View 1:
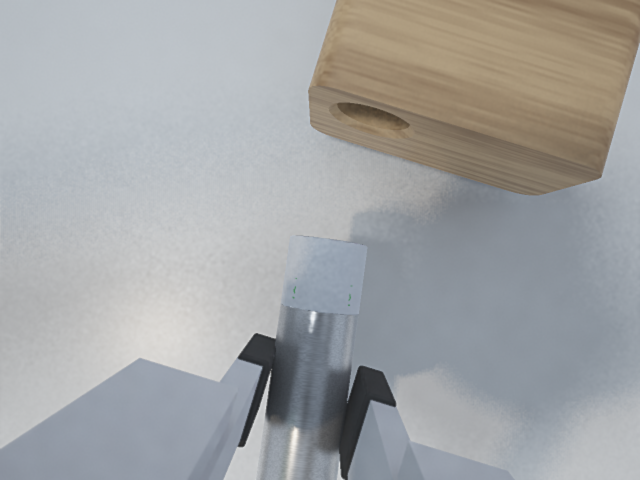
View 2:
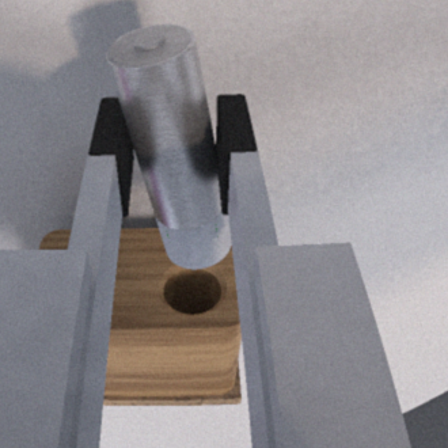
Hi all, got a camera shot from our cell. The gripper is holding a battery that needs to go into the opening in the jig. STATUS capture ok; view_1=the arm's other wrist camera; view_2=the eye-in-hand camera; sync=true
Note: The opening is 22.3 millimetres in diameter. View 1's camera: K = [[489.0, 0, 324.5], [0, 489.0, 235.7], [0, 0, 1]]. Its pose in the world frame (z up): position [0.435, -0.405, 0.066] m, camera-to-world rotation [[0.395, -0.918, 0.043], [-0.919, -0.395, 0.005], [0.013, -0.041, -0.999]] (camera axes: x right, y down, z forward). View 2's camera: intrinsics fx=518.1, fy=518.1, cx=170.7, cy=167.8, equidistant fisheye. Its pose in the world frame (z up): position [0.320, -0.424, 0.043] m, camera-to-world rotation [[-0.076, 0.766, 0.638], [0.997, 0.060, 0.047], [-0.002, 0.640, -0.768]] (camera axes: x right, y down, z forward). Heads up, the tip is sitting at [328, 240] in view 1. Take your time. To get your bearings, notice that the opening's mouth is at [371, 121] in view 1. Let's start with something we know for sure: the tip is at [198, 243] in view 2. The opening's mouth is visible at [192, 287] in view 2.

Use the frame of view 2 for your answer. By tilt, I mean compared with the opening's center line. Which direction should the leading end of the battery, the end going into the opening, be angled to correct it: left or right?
left

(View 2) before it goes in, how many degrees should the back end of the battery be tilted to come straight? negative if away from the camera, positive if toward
-2°

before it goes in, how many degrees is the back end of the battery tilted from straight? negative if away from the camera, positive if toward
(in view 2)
+2°

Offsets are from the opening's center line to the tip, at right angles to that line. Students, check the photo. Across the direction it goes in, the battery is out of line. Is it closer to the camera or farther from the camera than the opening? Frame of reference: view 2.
Closer
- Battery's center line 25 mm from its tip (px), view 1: [316, 333]
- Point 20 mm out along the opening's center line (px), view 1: [351, 186]
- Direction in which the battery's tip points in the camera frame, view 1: [0.14, -0.99, 0.06]
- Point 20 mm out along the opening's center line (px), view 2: [192, 253]
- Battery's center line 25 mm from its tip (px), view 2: [184, 185]
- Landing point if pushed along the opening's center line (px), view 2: [198, 311]
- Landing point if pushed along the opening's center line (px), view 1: [369, 108]

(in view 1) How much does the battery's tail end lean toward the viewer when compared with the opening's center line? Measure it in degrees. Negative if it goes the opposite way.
1

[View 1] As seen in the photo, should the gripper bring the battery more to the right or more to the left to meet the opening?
It should bring it more to the right.
